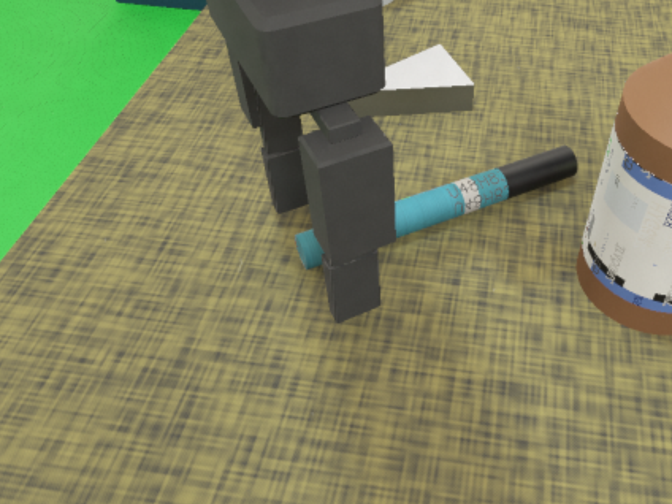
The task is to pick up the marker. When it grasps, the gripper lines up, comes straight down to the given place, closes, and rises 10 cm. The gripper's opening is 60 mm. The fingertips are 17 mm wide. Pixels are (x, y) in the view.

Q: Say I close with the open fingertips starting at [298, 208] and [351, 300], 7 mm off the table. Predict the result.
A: It's held firmly, and lifts cleanly.
